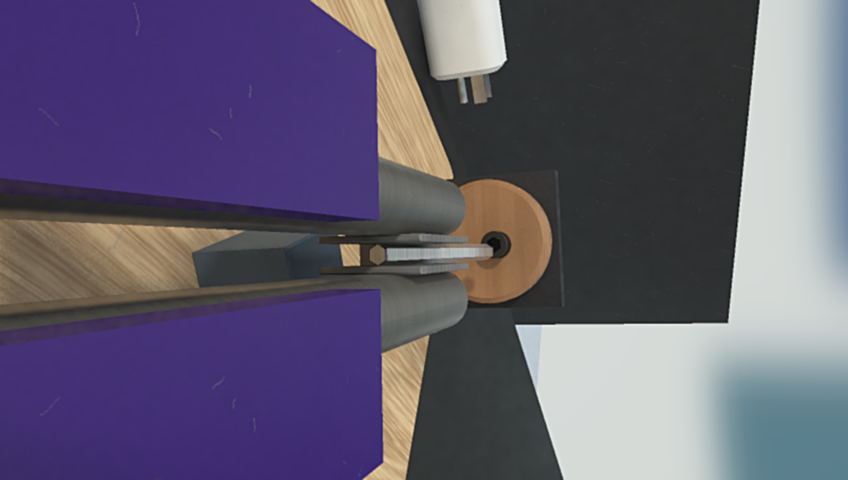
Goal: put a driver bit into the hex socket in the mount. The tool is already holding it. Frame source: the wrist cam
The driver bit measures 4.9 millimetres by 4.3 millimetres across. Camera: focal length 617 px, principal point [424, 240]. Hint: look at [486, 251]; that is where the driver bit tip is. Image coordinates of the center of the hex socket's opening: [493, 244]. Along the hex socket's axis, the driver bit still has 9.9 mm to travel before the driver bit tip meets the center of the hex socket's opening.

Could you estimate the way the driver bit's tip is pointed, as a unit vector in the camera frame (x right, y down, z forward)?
[0.43, 0.01, 0.90]

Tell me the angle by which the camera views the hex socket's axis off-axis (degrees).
13

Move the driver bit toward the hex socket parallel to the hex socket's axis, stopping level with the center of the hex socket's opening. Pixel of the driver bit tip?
[493, 251]

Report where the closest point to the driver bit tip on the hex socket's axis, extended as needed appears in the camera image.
[486, 244]

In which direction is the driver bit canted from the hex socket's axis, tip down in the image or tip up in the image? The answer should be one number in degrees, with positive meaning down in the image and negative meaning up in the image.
0

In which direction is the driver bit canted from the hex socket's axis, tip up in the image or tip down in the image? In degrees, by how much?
0°

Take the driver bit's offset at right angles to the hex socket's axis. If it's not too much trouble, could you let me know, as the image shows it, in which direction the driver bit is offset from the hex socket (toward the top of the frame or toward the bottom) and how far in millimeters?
Toward the bottom of the frame, 2.2 mm

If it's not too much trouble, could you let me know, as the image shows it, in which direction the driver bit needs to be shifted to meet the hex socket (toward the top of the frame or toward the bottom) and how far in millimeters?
Toward the top of the frame, 2.2 mm

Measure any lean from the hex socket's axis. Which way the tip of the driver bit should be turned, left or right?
It should be turned to the left.
